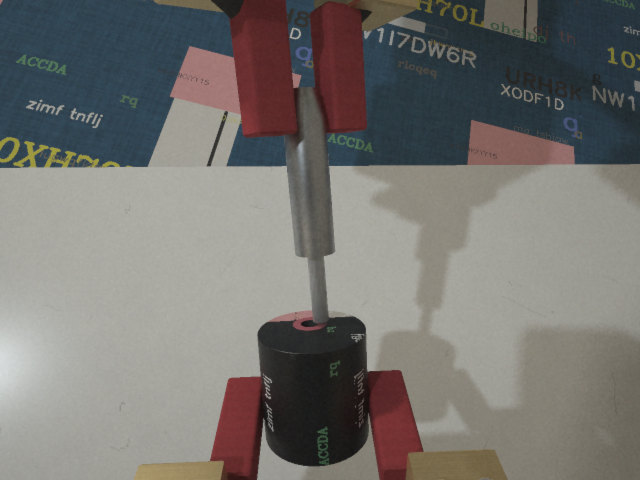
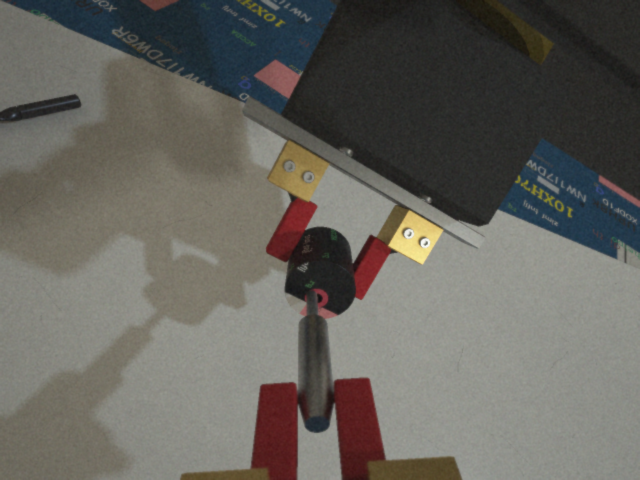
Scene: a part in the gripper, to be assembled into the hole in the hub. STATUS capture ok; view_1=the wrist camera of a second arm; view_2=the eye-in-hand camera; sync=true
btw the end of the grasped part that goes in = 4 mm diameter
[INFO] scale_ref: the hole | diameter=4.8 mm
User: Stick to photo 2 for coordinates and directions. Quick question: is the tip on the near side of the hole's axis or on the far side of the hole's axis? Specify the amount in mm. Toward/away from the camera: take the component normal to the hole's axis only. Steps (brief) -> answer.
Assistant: Photo 2: tip at [311, 293], hole at [316, 298]
Photo 1: tip at [321, 322], hole at [310, 323]
Let g be the gap along the axis, d the offset away from photo 2's camera, and s the offset to the right in photo 2
s ≈ -1.8 mm
In photo 2 it looks -1.6 mm out along the axis: 0.6 g + 0.8 d + 0.01 s = -1.6
In photo 1 it looks 0.2 mm out along the axis: 0.93 g + 0.33 d - 0.17 s = 0.2
Solving: g = 0.8 mm, d = -2.6 mm
Answer: 2.6 mm to the near side
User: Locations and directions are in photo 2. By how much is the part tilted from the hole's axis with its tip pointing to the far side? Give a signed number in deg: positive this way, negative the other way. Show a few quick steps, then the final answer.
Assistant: Tip at [311, 293]
50 mm back along its center line: [316, 408]
If it were straight, that would be at [307, 410]
The difference has a component of 2.4 px to the near side
At about 2.59 px/mm, that's 2.4 / 2.59 = 0.9 mm
Its rear end leans asin(0.9 / 50) = 1° that way, so its tip points to the far side
Answer: 1
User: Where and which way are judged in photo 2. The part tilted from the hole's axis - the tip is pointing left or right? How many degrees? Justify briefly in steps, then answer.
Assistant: Tip at [311, 293]
50 mm back along its center line: [316, 408]
If it were straight, that would be at [307, 410]
The difference has a component of 9.2 px right
At about 3.9 px/mm, that's 9.2 / 3.9 = 2.4 mm
Its rear end leans asin(2.4 / 50) = 3° that way, so its tip points left
Answer: 3° left
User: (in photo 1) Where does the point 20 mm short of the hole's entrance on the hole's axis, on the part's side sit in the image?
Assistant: [305, 246]
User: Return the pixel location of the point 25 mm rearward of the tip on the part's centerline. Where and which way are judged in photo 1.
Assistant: [312, 223]
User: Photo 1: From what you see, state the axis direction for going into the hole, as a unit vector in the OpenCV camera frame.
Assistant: [0.05, 0.98, 0.18]
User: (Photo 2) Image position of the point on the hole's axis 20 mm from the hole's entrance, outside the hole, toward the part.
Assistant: [315, 335]
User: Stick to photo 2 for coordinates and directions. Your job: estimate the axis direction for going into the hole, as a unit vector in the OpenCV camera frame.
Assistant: [0.02, -0.49, 0.87]
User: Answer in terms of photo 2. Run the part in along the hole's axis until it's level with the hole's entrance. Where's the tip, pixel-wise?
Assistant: [311, 292]
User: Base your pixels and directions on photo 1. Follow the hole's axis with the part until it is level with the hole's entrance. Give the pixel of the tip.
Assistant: [321, 325]
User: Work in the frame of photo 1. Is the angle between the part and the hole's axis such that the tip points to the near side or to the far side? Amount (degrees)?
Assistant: 2° to the far side
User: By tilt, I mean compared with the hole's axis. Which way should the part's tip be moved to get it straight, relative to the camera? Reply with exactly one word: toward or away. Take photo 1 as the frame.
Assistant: toward
